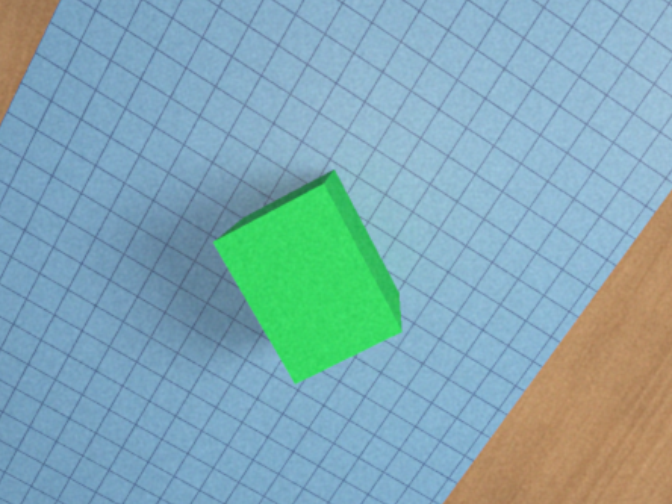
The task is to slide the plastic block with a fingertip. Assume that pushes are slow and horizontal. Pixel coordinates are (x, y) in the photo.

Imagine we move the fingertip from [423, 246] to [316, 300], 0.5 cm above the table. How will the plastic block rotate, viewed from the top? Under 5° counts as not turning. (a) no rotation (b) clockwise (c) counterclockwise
b

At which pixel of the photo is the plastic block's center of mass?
[316, 270]

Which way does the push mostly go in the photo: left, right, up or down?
left
